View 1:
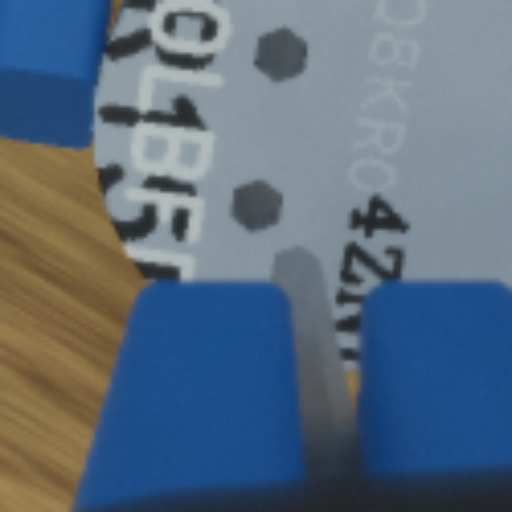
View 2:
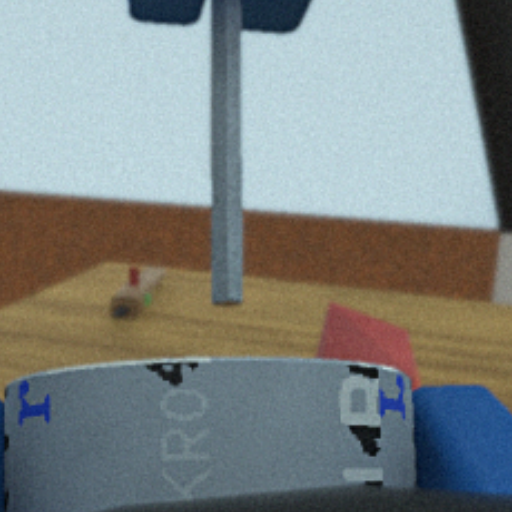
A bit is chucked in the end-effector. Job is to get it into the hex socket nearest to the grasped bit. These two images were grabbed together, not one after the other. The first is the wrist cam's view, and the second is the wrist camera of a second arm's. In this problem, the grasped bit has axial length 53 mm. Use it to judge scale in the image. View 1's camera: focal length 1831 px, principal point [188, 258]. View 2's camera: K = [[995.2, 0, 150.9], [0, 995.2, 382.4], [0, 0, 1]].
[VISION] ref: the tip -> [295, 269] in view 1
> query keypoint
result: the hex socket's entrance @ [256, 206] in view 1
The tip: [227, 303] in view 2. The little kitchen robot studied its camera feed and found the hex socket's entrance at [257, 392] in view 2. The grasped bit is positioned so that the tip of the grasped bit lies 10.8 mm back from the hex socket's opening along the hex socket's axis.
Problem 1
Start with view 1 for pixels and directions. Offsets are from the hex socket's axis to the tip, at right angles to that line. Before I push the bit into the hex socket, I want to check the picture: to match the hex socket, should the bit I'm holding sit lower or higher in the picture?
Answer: higher

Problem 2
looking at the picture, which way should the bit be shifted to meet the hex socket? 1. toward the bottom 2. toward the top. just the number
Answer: 2
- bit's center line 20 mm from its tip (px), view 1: [307, 342]
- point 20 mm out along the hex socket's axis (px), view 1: [267, 265]
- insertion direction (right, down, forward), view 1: [-0.01, -0.25, 0.97]
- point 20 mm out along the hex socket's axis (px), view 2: [252, 221]
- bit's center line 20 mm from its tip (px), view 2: [226, 139]
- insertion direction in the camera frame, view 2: [0.02, 0.99, -0.12]
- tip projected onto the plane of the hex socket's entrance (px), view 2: [229, 395]
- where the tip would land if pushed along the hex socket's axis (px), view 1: [287, 236]

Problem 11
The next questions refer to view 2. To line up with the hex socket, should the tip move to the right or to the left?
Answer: right
